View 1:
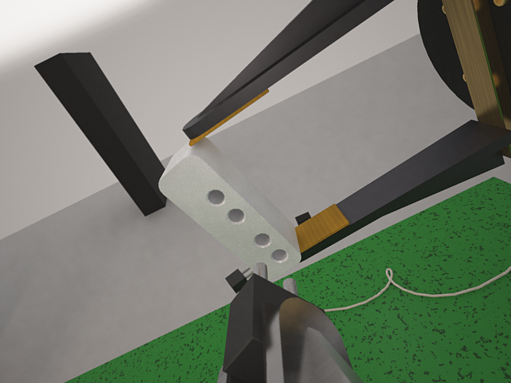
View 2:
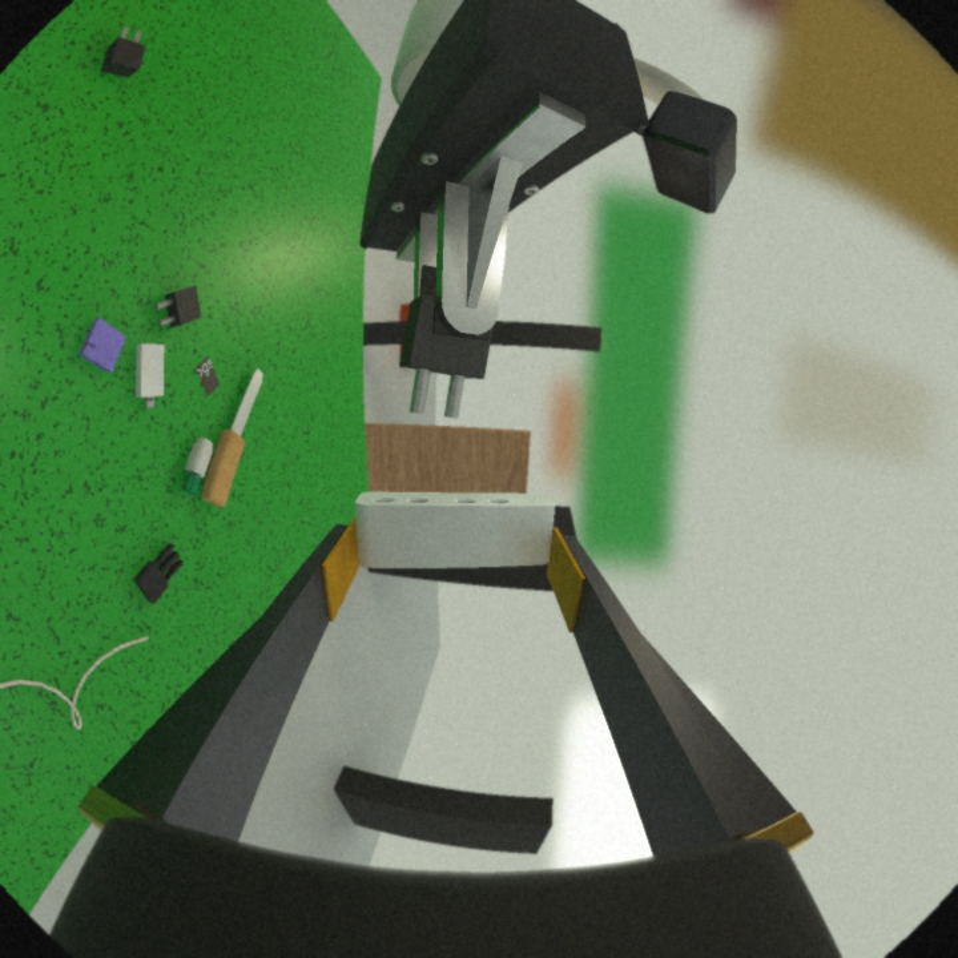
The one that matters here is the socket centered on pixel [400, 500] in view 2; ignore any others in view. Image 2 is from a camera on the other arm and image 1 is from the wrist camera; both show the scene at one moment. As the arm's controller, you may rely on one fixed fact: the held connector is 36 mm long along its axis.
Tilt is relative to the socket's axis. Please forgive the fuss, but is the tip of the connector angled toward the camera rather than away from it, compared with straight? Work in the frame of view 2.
No
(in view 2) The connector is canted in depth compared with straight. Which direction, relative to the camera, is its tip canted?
Away from the camera
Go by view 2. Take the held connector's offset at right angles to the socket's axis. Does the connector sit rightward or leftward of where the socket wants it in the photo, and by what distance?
Rightward, 10.7 mm
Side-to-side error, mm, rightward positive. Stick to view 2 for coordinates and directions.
10.7 mm
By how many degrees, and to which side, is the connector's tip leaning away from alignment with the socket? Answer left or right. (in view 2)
6.5 degrees, left
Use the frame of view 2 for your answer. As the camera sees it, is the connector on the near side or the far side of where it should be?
the near side
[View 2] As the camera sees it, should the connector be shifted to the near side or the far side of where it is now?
the far side
